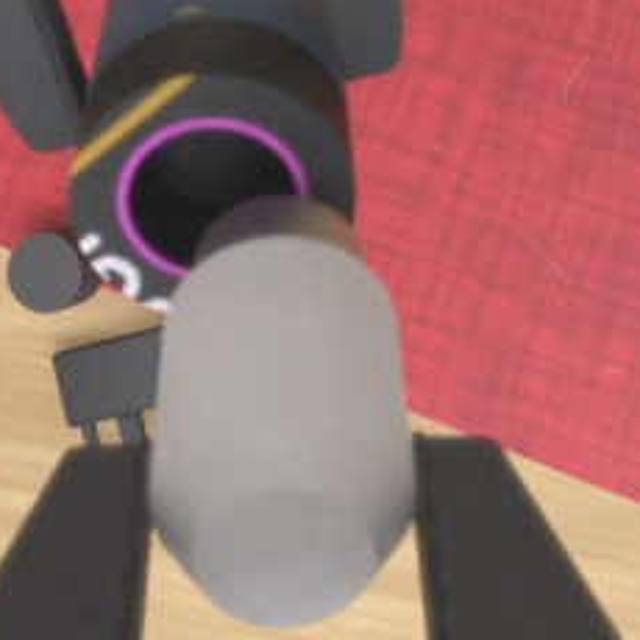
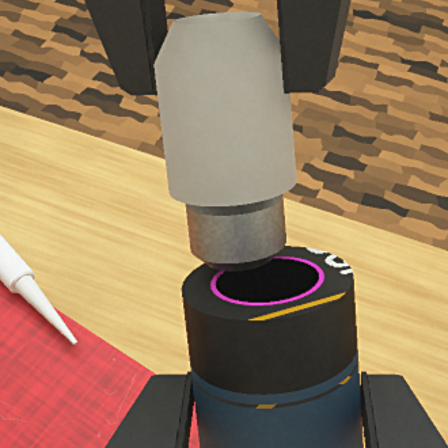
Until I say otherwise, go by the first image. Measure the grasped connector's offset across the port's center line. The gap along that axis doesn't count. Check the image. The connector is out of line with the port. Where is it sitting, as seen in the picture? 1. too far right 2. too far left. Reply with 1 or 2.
1
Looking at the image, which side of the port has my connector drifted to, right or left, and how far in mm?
Right, 7.1 mm
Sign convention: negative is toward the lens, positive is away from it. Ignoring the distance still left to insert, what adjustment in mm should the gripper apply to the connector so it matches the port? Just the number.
-5.3
